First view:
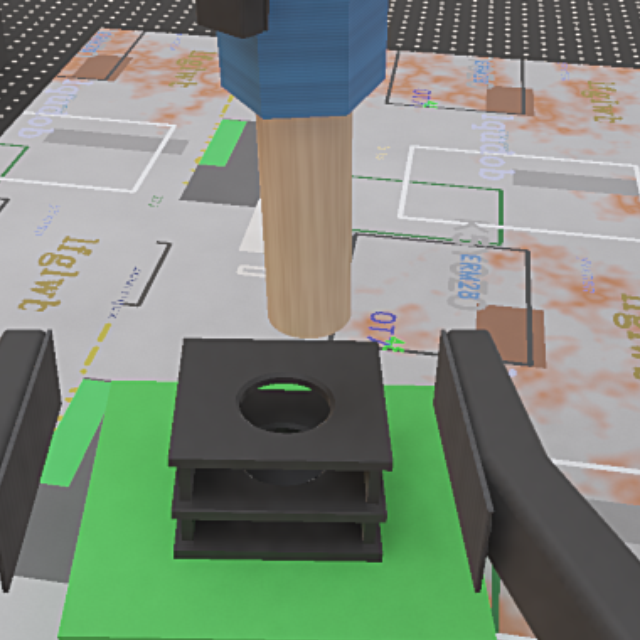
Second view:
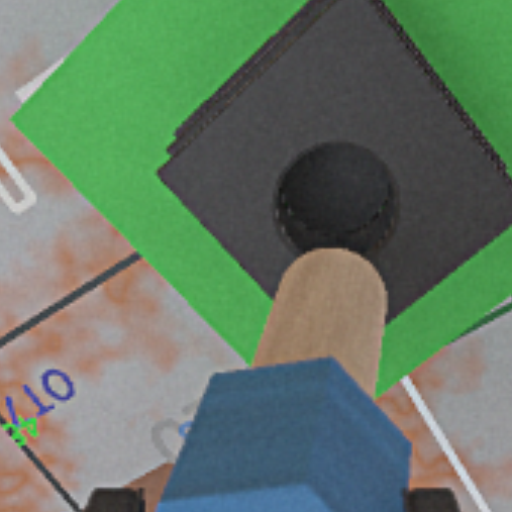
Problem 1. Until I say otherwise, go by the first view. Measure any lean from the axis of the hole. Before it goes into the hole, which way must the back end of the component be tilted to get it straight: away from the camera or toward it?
The back end must be tilted 5° away from the camera.
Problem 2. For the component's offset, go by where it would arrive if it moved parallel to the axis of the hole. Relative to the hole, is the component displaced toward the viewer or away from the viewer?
Toward the viewer
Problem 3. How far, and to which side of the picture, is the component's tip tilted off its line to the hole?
3° to the right
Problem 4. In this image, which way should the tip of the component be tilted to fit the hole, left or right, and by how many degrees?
Left, 3 degrees
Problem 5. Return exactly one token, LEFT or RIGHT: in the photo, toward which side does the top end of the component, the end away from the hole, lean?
LEFT
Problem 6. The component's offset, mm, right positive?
5.1 mm
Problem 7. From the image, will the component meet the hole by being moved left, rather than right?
Yes
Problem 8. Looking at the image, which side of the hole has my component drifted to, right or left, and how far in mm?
Right, 5.1 mm
